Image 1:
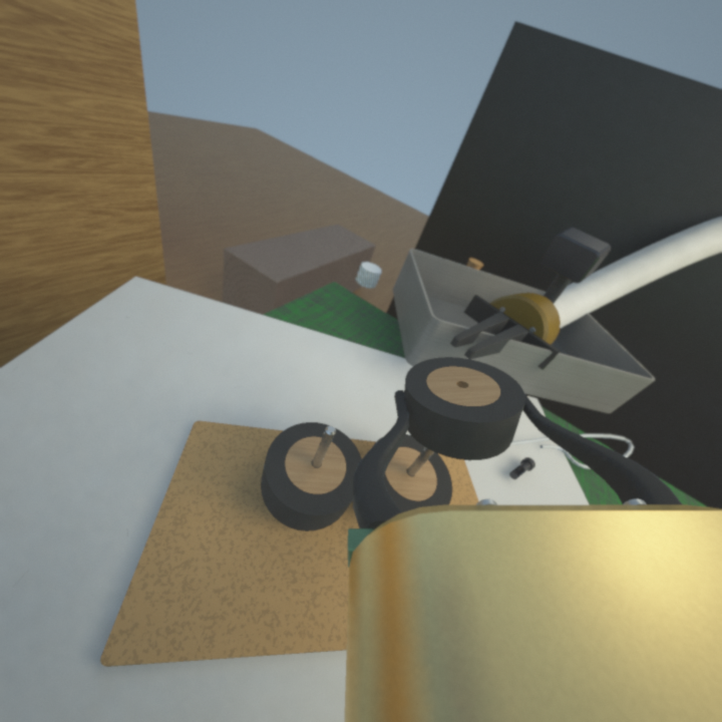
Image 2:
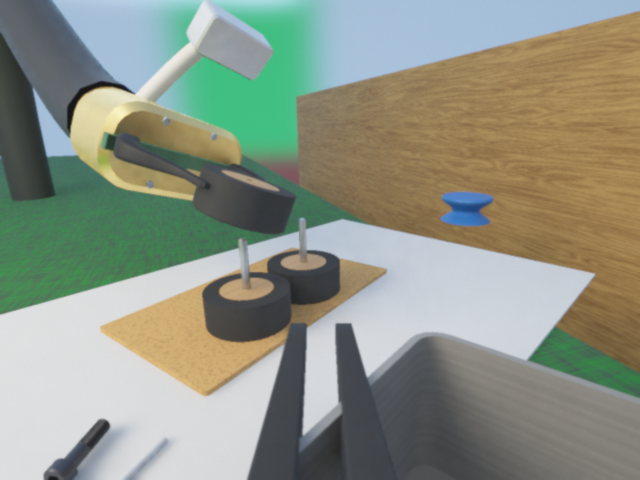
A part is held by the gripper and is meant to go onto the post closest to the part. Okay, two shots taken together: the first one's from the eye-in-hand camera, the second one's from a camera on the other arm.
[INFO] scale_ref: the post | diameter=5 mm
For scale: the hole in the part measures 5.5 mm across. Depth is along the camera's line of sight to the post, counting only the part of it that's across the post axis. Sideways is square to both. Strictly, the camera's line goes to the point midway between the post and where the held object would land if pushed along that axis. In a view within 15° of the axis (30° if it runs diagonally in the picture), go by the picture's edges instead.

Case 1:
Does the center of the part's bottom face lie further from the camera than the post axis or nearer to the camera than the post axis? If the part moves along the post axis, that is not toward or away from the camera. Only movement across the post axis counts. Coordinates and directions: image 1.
Further
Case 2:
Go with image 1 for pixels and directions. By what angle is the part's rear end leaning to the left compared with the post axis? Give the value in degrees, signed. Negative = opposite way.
21
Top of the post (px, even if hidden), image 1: (436, 442)
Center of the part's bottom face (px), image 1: (455, 420)
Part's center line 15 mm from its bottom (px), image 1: (460, 395)
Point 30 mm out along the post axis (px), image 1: (467, 405)
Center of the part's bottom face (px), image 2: (239, 217)
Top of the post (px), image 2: (242, 238)
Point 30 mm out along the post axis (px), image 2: (238, 186)
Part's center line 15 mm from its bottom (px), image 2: (247, 191)
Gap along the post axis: 14.0 mm
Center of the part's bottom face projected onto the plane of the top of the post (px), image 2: (241, 241)
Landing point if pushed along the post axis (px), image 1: (441, 436)
